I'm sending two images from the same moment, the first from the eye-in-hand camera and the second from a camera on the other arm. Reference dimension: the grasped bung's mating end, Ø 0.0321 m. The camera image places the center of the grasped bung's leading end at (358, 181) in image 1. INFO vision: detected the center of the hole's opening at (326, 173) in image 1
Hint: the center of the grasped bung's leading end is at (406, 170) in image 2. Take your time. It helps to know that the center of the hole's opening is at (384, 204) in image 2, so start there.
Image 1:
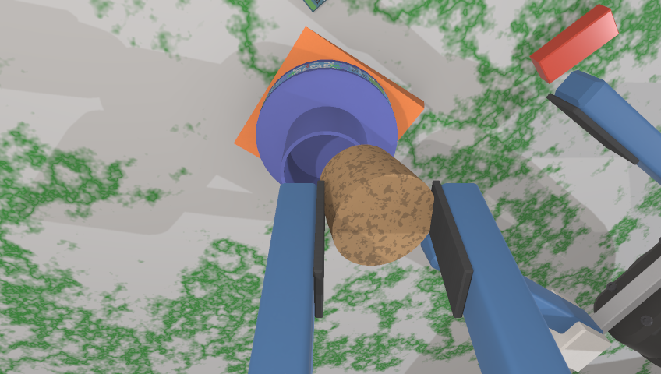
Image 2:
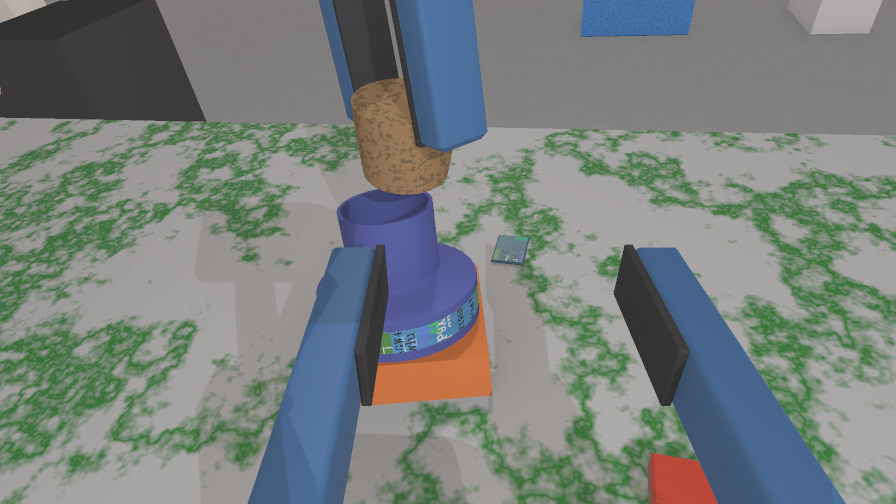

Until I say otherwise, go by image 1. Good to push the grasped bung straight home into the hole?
No. Swing the grasped bung's back end 15.6° left, pivoting on its leading end. Move the grasped bung 11.8 mm left and 4.1 mm away from the camera. Then push it straight in.
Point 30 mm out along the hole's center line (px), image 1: (325, 216)
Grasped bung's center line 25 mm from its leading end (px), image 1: (384, 221)
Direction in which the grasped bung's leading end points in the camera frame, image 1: [-0.27, -0.50, 0.82]
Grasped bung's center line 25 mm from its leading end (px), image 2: (405, 102)
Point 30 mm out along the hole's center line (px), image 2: (371, 124)
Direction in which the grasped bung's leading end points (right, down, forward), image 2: [-0.05, 0.75, 0.66]
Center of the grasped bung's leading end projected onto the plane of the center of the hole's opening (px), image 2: (411, 209)
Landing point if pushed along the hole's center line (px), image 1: (356, 162)
